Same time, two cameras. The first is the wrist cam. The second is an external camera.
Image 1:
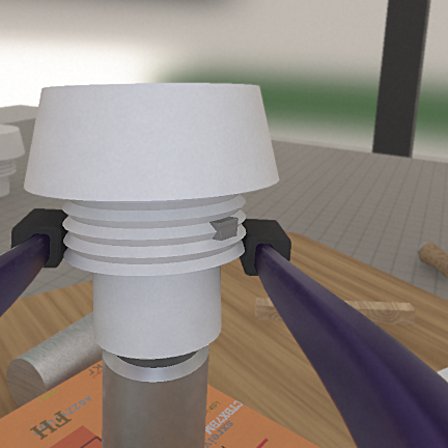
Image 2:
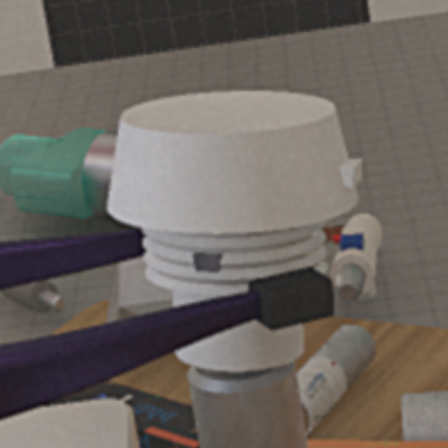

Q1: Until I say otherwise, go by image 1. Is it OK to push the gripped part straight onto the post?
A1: No. Tilt the gripped part's back end 3 deg right and 8 deg closer to the camera, pivoting on its leading end. Then push it straight on.
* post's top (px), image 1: (156, 340)
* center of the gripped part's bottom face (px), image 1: (158, 329)
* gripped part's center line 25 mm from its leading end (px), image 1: (156, 226)
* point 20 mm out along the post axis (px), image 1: (158, 262)
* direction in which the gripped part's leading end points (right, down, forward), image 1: [0.01, 1.00, 0.06]
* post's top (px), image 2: (239, 360)
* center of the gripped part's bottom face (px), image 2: (239, 350)
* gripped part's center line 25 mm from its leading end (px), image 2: (234, 248)
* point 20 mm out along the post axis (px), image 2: (226, 282)
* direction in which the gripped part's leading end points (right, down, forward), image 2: [0.07, 0.99, 0.14]
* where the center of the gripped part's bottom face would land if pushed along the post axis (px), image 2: (241, 361)
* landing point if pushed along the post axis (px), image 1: (158, 339)
